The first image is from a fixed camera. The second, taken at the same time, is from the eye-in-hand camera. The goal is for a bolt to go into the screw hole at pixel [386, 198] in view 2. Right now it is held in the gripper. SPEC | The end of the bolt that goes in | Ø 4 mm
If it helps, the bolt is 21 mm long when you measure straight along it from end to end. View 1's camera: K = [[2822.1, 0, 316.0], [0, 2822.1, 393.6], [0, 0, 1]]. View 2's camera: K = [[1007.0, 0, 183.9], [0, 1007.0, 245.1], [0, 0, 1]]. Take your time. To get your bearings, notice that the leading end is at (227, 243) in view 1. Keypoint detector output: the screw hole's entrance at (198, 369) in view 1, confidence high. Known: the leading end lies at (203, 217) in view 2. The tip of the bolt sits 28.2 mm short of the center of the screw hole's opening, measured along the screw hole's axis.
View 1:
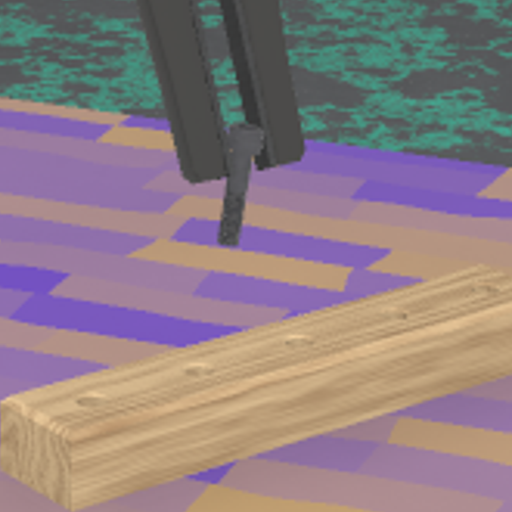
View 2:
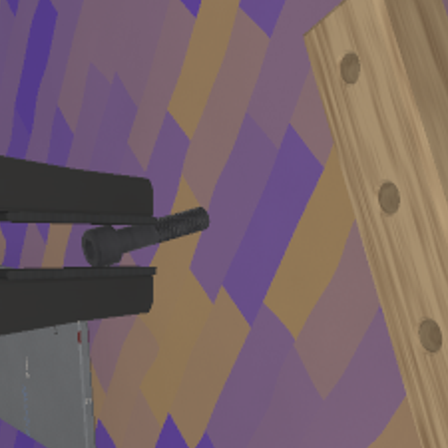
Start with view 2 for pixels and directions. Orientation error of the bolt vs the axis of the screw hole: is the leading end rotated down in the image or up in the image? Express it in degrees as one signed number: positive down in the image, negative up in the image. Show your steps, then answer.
Leading end at (203, 217)
20 mm back along its center line: (94, 248)
If it were straight, that would be at (91, 229)
The difference has a component of 19.2 px down in the image
At about 6.57 px/mm, that's 19.2 / 6.57 = 2.9 mm
Its back end leans asin(2.9 / 20) = 8° that way, so its leading end points up in the image
So: -8

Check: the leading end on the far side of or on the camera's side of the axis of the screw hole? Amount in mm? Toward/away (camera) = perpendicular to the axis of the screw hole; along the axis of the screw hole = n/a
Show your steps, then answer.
View 2: leading end at (203, 217), screw hole at (386, 198)
View 1: leading end at (227, 243), screw hole at (198, 369)
Let g be the gap along the axis, d the offset away from view 2's camera, and s the offset downward in view 2
s ≈ 0.0 mm
In view 2 it looks 29.3 mm out along the axis: 0.75 g + 0.66 d = 29.3
In view 1 it looks 21.8 mm out along the axis: 0.92 g - 0.35 d + 0.15 s = 21.8
Solving: g = 28.3 mm, d = 12.2 mm
So: far side, 12.2 mm

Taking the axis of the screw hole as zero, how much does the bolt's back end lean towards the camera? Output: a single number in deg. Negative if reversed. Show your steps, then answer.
If it were straight, the bolt would be seen about 59° from end-on
It's seen about 60° from end-on
Its back end leans 60 - 59 = 1° away from the camera, so its leading end points towards the camera
So: -1
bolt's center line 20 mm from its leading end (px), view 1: (245, 131)
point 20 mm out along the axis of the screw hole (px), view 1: (200, 264)
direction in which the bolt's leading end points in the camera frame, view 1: [-0.16, 0.93, 0.33]
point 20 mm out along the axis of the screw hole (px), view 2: (288, 208)
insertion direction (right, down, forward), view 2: [0.86, -0.11, 0.50]
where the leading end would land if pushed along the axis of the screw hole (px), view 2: (339, 203)
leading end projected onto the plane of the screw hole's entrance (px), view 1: (224, 394)

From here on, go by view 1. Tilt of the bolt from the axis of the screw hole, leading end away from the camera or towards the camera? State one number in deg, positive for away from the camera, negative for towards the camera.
-3

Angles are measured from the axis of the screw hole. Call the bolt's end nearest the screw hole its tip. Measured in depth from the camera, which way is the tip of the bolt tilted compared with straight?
Toward the camera
